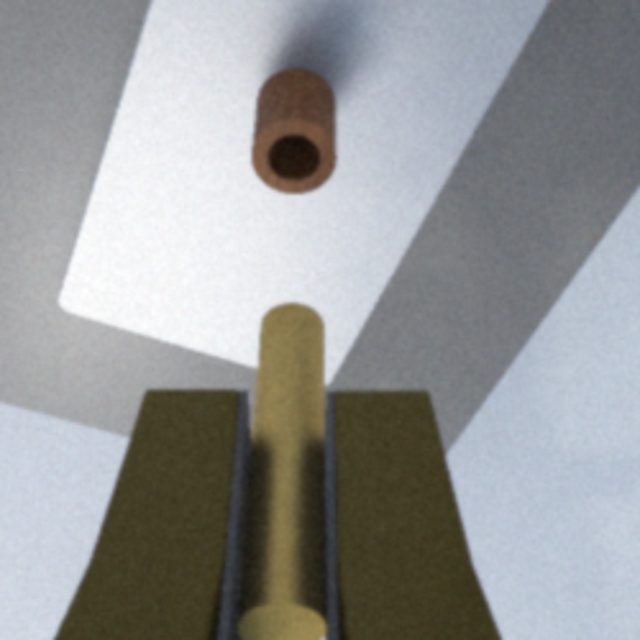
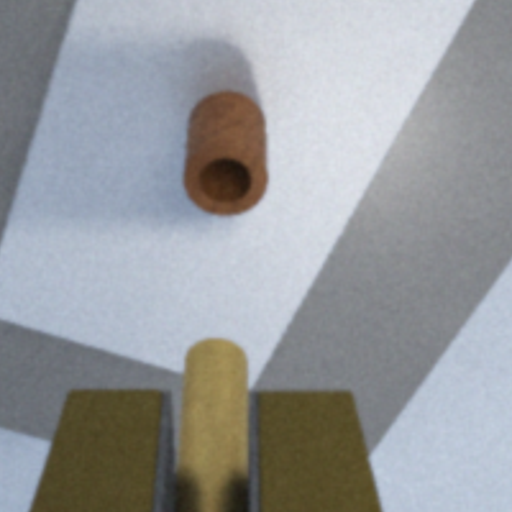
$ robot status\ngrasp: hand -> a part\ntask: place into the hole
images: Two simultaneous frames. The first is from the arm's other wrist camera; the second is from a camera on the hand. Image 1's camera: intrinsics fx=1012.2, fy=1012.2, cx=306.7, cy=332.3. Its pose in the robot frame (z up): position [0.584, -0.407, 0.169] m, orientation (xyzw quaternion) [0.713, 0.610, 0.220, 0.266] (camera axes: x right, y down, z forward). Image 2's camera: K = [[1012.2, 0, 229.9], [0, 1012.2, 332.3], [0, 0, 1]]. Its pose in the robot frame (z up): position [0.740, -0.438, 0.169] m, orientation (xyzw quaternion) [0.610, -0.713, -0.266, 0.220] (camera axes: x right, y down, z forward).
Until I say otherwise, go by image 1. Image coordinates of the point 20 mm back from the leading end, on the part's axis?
(288, 451)
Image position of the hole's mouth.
(293, 158)
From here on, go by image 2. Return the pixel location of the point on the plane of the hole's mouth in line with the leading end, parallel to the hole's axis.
(221, 185)
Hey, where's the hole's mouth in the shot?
(225, 180)
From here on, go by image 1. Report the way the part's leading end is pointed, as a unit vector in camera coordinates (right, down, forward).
[0.01, -0.65, 0.76]
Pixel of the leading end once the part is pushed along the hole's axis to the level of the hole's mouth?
(298, 153)
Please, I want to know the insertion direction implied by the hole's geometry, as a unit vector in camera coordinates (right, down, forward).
[0.01, -0.65, 0.76]
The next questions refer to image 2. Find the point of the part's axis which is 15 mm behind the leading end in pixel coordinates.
(213, 452)
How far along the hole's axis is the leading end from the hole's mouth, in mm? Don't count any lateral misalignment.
40 mm
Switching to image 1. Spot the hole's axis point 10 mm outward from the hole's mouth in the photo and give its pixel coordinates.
(292, 194)
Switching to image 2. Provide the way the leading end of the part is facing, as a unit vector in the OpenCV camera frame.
[0.01, -0.65, 0.76]
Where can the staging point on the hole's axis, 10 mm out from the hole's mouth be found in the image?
(224, 217)
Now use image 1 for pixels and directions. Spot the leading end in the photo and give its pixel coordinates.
(292, 327)
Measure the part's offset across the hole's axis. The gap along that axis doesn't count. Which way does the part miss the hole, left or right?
right
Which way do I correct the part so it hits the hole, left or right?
left
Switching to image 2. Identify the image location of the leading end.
(216, 361)
